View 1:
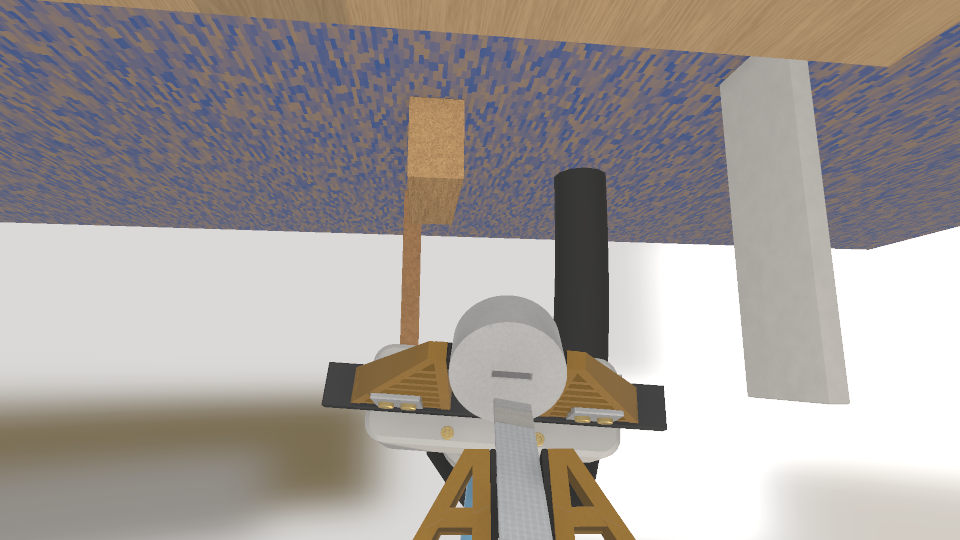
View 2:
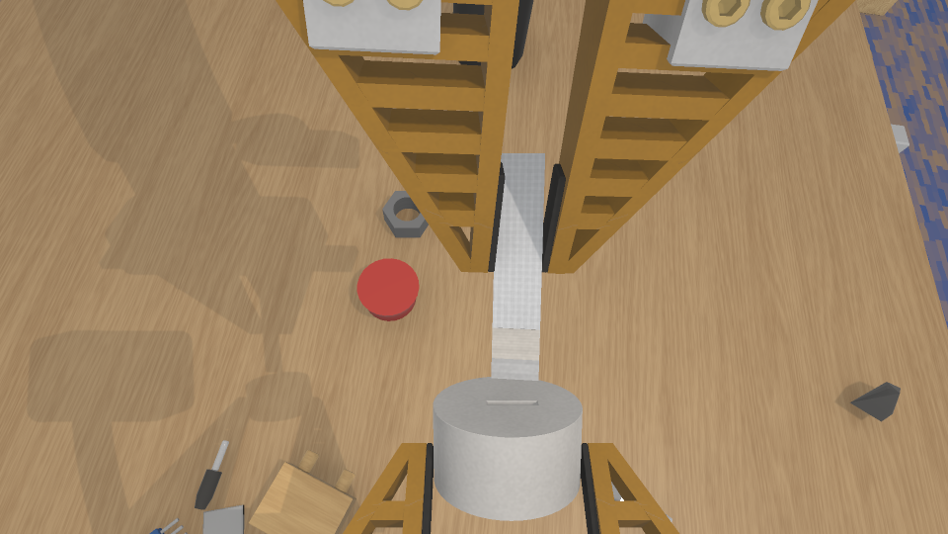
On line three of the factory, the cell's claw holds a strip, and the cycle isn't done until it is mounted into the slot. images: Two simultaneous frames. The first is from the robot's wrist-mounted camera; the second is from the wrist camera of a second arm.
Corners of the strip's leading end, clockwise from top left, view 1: [494, 397], [530, 404], [529, 407], [493, 401]

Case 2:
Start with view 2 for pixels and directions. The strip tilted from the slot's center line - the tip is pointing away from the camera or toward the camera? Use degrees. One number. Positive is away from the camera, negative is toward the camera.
-5

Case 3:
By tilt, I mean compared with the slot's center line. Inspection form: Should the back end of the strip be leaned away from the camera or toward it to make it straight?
The back end should be leaned 5° toward the camera.

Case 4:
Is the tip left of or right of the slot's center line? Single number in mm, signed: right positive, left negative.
0.5
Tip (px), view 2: [514, 378]
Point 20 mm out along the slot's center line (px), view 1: [514, 426]

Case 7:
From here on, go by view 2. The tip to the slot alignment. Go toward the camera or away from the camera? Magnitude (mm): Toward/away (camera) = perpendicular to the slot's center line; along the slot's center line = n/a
3.6 mm away

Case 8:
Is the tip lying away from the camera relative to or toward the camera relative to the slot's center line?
Toward
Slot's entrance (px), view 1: [511, 375]
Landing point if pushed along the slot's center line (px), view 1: [511, 387]
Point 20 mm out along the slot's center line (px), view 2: [513, 307]
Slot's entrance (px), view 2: [512, 402]

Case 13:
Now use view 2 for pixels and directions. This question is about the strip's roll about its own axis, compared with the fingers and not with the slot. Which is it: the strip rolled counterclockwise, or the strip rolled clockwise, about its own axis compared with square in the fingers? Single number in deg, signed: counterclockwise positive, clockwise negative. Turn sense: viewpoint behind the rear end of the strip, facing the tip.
-12
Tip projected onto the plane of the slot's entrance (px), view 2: [514, 410]

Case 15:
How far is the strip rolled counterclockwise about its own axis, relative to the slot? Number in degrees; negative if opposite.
-8
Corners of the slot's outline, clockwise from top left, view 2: [487, 400], [536, 400], [537, 404], [487, 404]
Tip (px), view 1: [512, 402]

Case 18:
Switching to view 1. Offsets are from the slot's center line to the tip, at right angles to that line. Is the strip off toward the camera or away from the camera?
away from the camera

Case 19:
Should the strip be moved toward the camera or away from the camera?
toward the camera
